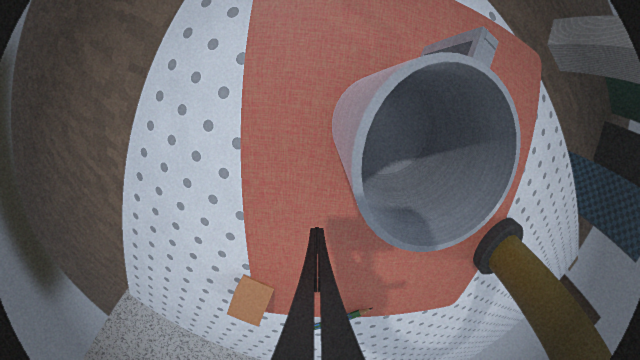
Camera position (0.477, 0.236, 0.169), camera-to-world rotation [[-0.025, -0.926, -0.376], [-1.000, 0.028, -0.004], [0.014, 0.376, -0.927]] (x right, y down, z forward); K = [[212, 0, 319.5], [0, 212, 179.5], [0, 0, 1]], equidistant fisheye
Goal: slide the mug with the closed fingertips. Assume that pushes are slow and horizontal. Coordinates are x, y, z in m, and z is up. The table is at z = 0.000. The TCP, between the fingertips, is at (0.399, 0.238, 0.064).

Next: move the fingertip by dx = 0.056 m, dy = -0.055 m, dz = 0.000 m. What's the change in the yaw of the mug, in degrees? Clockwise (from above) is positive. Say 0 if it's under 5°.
0

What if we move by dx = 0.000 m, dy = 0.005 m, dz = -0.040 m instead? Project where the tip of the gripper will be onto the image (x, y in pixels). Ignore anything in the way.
(310, 203)

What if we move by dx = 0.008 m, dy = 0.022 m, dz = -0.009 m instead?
(281, 215)

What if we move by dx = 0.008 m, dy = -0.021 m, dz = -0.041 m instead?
(344, 193)

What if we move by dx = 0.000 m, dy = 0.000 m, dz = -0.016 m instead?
(316, 220)

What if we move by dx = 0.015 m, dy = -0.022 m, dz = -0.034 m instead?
(347, 187)

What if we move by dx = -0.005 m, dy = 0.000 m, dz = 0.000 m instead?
(317, 240)

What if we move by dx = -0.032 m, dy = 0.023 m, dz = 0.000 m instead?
(285, 270)
